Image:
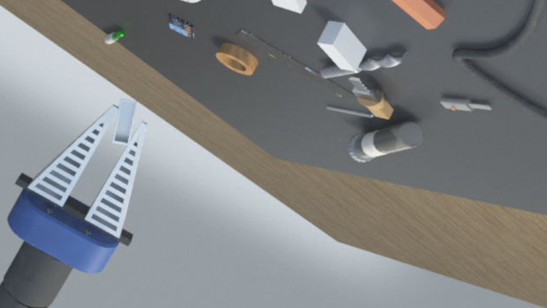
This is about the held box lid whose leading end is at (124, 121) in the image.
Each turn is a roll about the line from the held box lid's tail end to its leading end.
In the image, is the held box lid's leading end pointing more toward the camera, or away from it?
toward
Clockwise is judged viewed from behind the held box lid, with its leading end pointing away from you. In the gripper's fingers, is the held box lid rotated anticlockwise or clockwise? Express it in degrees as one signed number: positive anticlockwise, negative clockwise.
-18.7
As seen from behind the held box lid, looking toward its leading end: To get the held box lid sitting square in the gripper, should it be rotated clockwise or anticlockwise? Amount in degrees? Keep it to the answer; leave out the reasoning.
anticlockwise, 18.7°
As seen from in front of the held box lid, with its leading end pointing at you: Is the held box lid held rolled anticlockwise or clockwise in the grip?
anticlockwise
